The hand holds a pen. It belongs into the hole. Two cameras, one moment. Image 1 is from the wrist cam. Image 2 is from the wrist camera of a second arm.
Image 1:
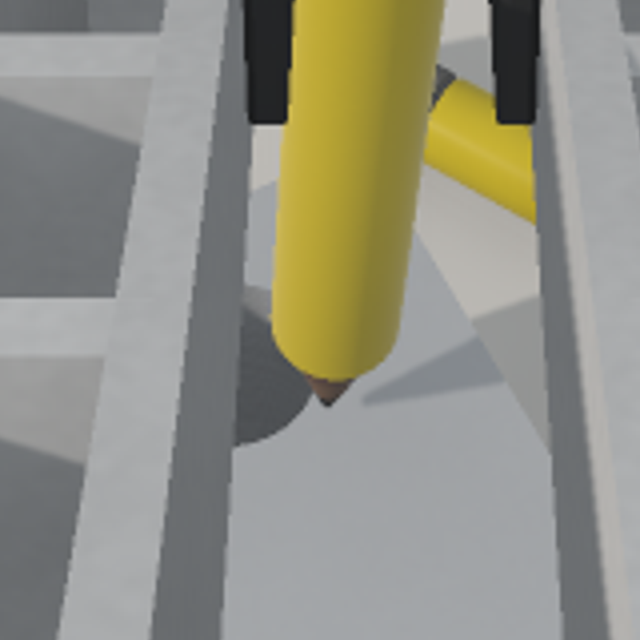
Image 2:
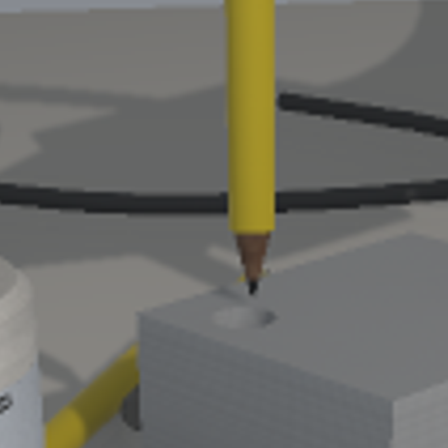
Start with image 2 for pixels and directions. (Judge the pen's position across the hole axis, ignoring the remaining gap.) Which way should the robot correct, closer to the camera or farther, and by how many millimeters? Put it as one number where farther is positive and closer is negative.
-7.2 mm

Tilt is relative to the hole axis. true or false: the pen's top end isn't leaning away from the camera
false

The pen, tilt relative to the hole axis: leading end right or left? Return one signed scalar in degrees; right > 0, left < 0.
0.8

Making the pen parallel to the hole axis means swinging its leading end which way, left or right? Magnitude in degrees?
0.8° left
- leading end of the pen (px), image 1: (327,402)
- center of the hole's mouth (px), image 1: (232,363)
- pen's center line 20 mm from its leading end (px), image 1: (342,247)
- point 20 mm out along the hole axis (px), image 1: (217,207)
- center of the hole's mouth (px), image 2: (242,317)
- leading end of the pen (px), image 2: (253,295)
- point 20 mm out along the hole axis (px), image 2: (242,197)
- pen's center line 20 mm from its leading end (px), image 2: (251,174)
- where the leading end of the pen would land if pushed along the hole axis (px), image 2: (253,304)
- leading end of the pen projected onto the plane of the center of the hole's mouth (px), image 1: (327,413)

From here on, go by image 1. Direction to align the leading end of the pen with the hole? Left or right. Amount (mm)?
6.1 mm left
